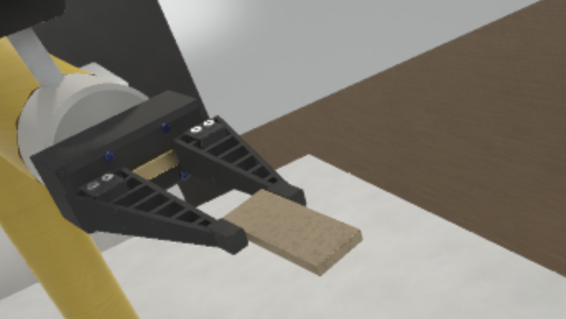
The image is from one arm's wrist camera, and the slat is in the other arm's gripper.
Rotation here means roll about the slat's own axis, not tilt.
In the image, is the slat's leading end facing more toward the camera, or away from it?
toward
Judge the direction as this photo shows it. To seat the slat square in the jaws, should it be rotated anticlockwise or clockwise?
clockwise
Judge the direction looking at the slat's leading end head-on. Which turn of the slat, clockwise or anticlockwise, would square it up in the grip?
clockwise
